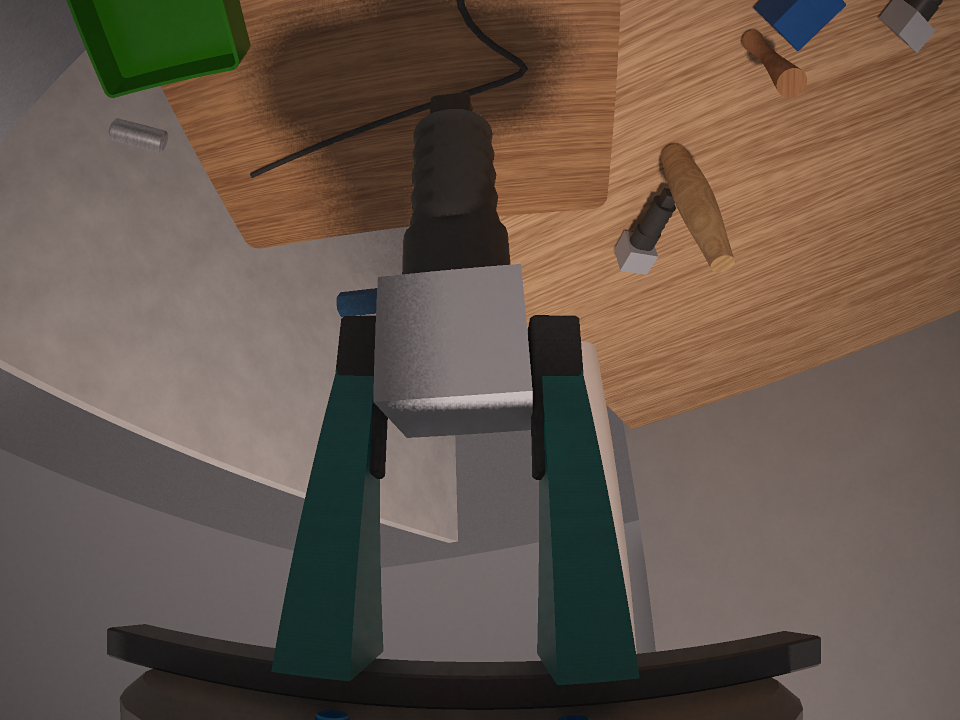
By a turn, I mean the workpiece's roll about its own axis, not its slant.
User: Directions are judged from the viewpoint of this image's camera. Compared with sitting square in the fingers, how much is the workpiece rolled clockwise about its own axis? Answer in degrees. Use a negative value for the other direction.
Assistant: -5.2
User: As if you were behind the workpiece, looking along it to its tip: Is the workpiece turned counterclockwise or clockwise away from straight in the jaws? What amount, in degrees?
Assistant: Counterclockwise, 5.2°
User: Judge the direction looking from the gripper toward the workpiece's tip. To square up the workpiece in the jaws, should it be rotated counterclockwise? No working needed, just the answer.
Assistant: No
